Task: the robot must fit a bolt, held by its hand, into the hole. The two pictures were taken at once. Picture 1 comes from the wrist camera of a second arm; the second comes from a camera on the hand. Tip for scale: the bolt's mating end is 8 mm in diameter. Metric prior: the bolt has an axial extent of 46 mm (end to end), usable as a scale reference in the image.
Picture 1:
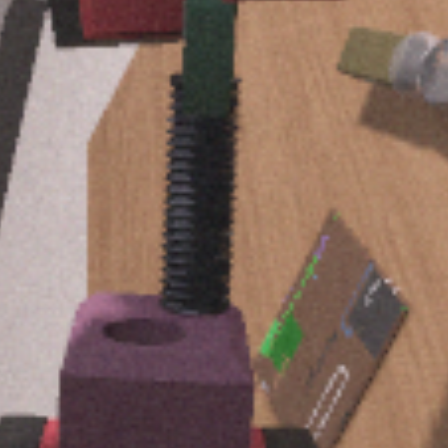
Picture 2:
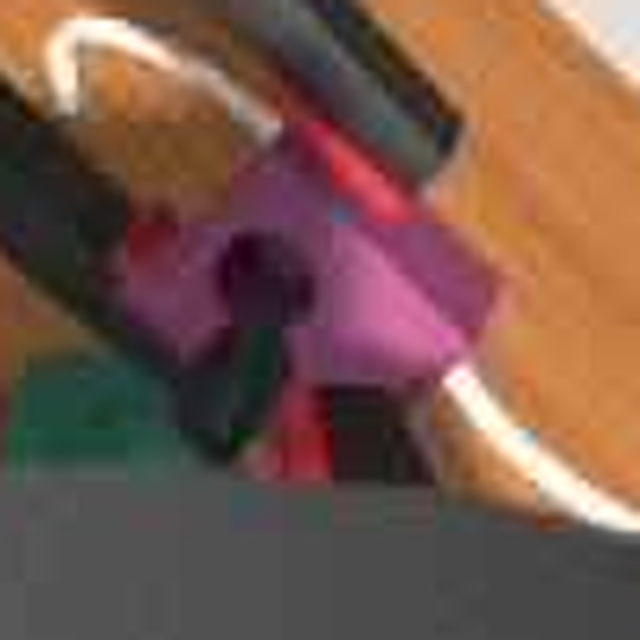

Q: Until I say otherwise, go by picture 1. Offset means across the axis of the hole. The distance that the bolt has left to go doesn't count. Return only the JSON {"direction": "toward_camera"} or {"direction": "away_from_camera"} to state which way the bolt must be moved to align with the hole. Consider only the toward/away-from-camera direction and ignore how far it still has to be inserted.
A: {"direction": "toward_camera"}
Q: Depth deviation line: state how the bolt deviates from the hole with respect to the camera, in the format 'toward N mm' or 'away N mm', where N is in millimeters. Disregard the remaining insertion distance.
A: away 4.0 mm
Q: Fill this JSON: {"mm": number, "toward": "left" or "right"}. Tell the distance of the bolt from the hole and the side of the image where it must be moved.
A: {"mm": 5.3, "toward": "left"}
